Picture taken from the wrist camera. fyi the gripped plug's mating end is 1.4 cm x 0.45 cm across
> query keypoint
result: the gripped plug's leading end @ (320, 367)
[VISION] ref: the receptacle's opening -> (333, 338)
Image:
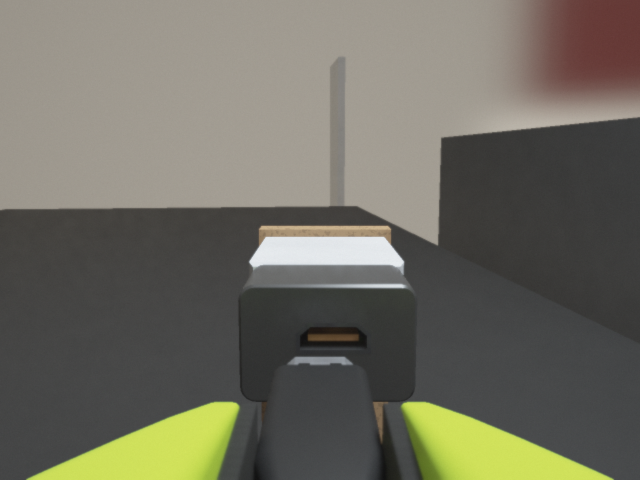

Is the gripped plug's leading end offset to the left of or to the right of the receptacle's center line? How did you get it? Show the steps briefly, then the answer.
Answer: Tip at (320, 367), receptacle at (333, 338)
Gap along the axis ≈ 12.0 mm
Pushed straight in, it lands at (320, 348)
Its miss has a component of 13.7 px to the left
Scale that way ≈ 4.53 px/mm
Offset = 13.7 / 4.53 = 3.0 mm
Answer: Left

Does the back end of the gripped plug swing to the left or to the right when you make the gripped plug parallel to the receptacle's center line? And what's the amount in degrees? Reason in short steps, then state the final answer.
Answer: Tip at (320, 367)
30 mm back along its center line: (320, 440)
If it were straight, that would be at (319, 439)
The difference has a component of 0.0 px to the left
At about 6.68 px/mm, that's 0.0 / 6.68 = 0.0 mm
Its back end leans asin(0.0 / 30) = 0° that way
Answer: 0°

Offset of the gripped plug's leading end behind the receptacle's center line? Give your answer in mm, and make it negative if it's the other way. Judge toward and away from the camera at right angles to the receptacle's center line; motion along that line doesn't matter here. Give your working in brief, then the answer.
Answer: Tip at (320, 367), receptacle at (333, 338)
Gap along the axis ≈ 12.0 mm
Pushed straight in, it lands at (320, 348)
Its miss has a component of 9.1 px away from the viewer
Scale that way ≈ 4.37 px/mm
Offset = 9.1 / 4.37 = 2.1 mm
Answer: 2.1
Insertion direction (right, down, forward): [0.00, -0.14, 0.99]
